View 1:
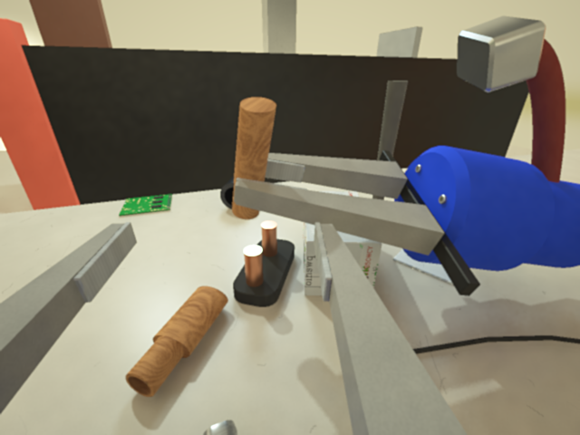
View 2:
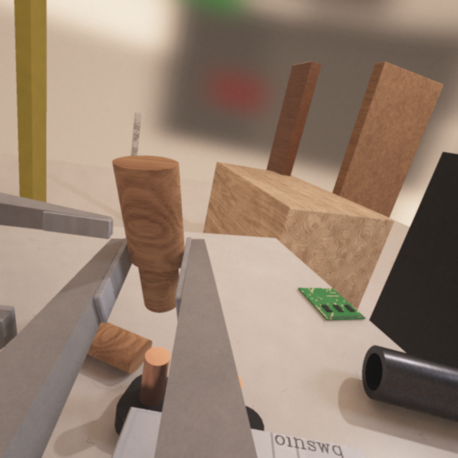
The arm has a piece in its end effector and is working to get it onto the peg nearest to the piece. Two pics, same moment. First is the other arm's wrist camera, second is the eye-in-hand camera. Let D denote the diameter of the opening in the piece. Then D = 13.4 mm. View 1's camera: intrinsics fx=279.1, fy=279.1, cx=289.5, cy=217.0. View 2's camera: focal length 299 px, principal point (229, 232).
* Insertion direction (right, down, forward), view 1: [-0.01, 0.89, 0.46]
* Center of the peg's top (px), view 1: (252, 250)
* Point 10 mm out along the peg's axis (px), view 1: (252, 237)
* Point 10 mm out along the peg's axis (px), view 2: (160, 339)
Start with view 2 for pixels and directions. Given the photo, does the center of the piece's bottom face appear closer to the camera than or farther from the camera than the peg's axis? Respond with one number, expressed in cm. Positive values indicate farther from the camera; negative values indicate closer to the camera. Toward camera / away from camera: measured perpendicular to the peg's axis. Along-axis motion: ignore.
+0.27
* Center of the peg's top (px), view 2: (157, 355)
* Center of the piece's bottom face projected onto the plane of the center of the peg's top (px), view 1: (248, 252)
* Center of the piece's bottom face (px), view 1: (245, 211)
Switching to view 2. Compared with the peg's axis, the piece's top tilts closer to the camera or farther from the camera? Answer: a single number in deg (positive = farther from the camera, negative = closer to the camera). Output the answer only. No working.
-9
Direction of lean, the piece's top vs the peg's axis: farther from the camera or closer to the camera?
Closer
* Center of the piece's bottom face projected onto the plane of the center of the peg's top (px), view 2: (154, 351)
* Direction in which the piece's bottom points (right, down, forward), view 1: [-0.19, 0.77, 0.61]
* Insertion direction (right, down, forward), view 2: [-0.21, 0.92, 0.33]
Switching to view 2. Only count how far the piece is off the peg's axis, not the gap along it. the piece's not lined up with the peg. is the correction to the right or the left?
to the right
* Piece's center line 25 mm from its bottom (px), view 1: (250, 176)
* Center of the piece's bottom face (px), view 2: (162, 299)
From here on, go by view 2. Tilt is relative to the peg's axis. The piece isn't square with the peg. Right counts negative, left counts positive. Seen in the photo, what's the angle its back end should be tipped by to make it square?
-12°
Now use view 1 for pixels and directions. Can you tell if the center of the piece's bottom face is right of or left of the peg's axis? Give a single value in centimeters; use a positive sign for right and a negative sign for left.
-0.28
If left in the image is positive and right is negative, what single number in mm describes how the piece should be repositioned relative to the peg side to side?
-2.8 mm
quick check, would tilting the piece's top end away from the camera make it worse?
no
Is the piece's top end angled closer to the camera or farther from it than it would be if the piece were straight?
It's angled closer to the camera.
